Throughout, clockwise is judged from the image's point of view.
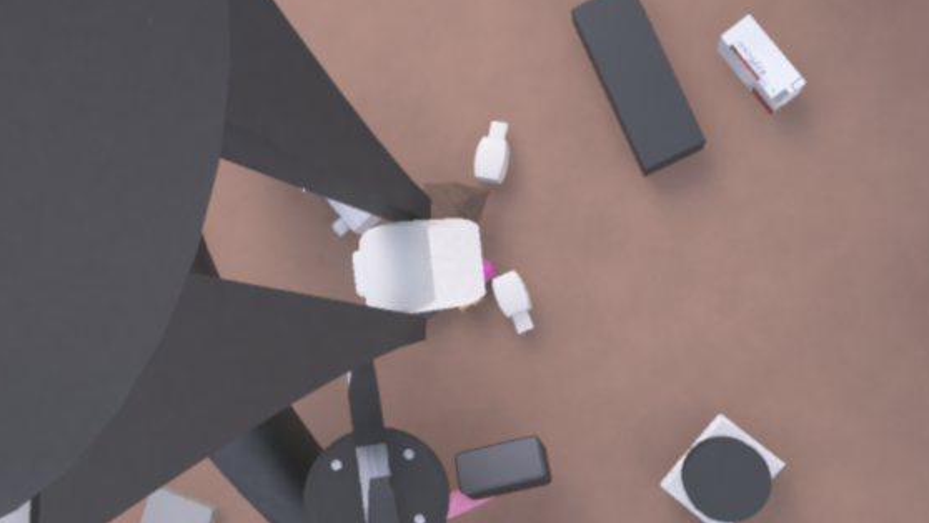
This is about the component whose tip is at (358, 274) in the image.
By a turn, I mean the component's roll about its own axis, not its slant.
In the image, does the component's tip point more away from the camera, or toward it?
away
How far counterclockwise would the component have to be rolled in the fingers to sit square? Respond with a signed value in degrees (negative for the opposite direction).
-11
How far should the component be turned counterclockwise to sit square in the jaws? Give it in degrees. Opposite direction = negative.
-11
